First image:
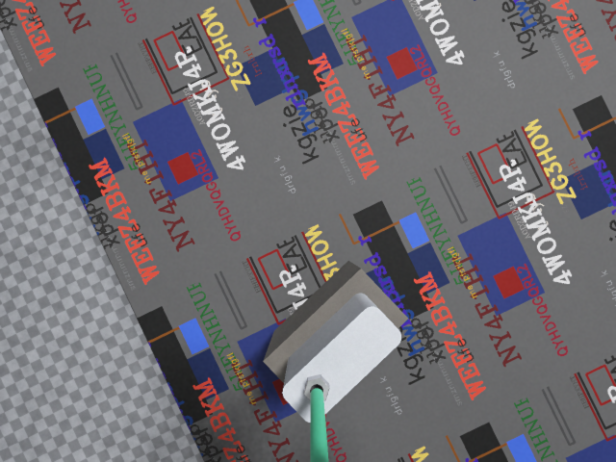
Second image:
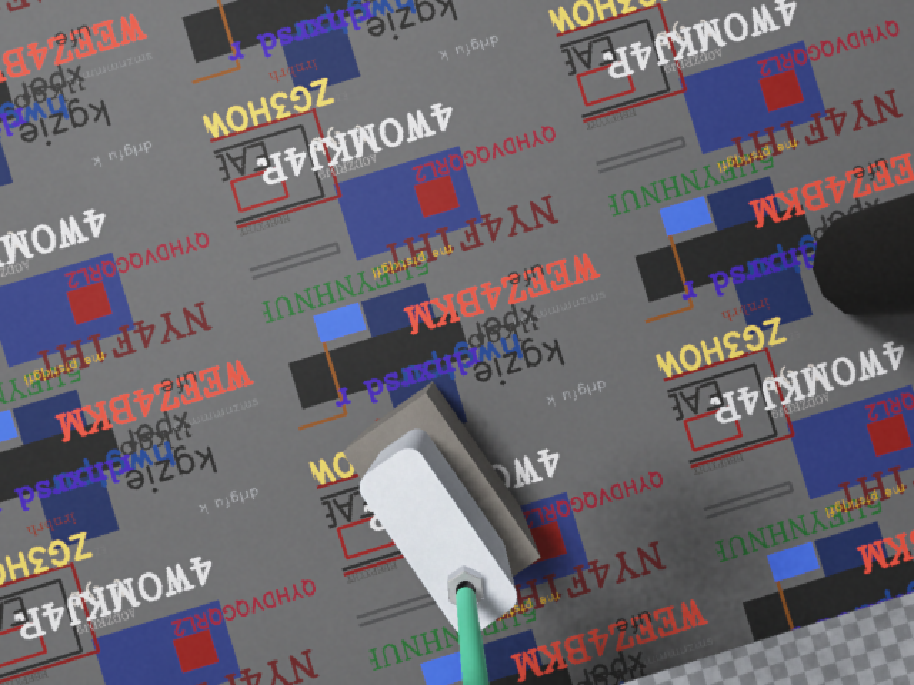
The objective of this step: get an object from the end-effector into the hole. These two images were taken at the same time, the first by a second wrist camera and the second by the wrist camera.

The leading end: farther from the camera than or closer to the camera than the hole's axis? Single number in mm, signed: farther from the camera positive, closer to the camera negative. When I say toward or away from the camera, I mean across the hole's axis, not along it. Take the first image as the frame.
0.0
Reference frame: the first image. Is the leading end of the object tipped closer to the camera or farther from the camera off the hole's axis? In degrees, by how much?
2° closer
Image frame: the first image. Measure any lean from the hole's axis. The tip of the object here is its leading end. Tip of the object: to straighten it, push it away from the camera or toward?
Away
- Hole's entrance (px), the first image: (316, 391)
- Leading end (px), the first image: (316, 394)
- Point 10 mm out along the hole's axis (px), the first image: (317, 398)
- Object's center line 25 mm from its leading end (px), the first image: (317, 418)
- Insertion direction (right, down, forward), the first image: [0.00, 0.01, 1.00]
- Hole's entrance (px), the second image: (465, 590)
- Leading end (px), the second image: (465, 597)
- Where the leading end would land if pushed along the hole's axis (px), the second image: (465, 591)
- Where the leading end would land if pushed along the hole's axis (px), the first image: (316, 391)
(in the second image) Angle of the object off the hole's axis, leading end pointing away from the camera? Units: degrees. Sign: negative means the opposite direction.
-1
